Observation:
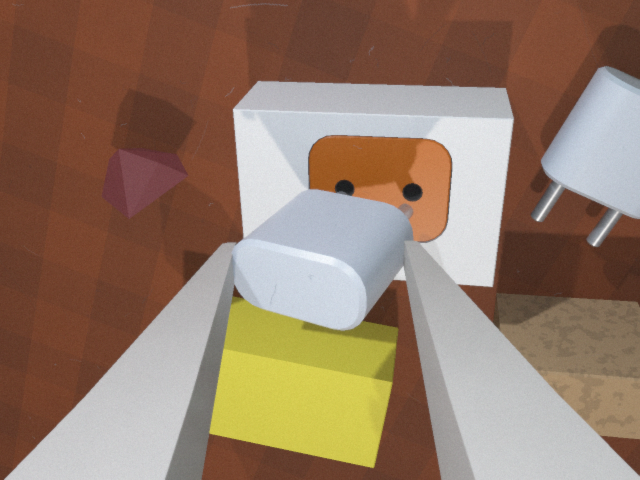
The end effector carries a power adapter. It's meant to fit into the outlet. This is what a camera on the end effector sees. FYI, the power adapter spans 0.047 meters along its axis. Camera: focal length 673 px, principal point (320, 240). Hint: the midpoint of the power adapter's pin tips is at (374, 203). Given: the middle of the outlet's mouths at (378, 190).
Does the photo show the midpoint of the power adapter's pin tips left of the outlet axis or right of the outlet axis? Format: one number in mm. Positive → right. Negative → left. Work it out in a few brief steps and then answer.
Tip at (374, 203), outlet at (378, 190)
Gap along the axis ≈ 3.4 mm
Pushed straight in, it lands at (375, 198)
Its miss has a component of 1.3 px left
Scale that way ≈ 3.57 px/mm
Offset = 1.3 / 3.57 = 0.4 mm
Final answer: -0.4

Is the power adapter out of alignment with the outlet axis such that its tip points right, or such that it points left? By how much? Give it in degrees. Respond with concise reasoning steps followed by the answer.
Tip at (374, 203)
30 mm back along its center line: (326, 252)
If it were straight, that would be at (362, 257)
The difference has a component of 35.9 px left
At about 4.15 px/mm, that's 35.9 / 4.15 = 8.7 mm
Its tail end leans asin(8.7 / 30) = 17° that way, so its tip points right
Final answer: right, 17 degrees

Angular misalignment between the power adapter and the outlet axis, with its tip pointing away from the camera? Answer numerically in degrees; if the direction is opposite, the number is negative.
-3

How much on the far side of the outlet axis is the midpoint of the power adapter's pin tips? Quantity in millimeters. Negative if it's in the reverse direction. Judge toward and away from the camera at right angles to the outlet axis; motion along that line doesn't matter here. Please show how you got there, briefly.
Tip at (374, 203), outlet at (378, 190)
Gap along the axis ≈ 3.4 mm
Pushed straight in, it lands at (375, 198)
Its miss has a component of 8.5 px away from the camera
Scale that way ≈ 3.23 px/mm
Offset = 8.5 / 3.23 = 2.6 mm
Final answer: 2.6
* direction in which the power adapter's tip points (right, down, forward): [0.45, -0.44, 0.78]
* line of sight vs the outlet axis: 25 degrees
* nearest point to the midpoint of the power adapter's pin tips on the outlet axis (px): (377, 195)
